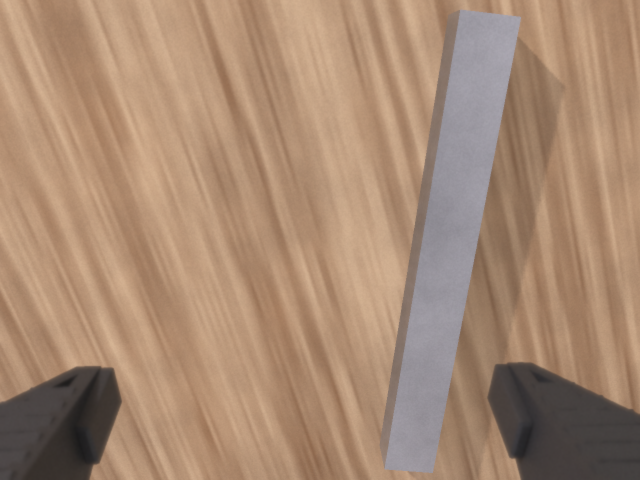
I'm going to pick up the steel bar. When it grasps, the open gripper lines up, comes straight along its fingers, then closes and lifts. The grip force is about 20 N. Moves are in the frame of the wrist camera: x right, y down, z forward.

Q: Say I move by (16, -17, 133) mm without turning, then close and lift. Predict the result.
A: A finger hits the steel bar on the way in.
